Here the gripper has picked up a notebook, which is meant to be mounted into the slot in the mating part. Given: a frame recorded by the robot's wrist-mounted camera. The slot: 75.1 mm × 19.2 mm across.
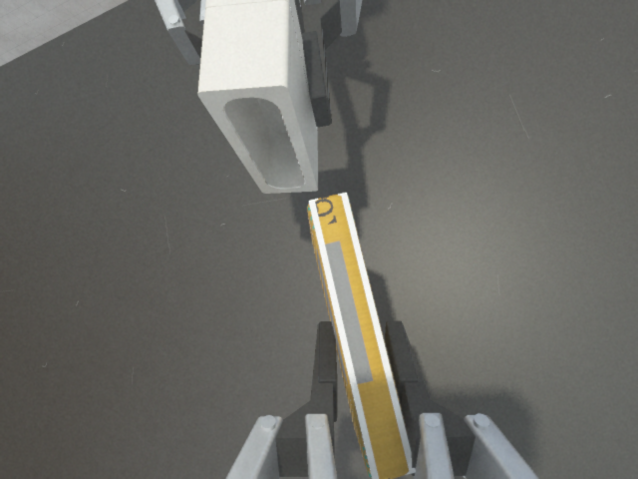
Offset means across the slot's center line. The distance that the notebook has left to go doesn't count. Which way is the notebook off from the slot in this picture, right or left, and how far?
Right, 24 mm
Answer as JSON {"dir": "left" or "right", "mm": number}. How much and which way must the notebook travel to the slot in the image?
{"dir": "left", "mm": 24}
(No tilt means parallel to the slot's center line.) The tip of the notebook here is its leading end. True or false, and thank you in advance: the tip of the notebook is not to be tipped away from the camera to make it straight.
False
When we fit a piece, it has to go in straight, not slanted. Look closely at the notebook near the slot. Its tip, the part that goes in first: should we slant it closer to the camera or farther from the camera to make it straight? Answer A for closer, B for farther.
B
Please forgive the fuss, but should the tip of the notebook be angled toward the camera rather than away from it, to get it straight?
No
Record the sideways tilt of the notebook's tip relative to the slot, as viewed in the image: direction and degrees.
Left, 13°
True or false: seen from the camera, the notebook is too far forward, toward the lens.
False
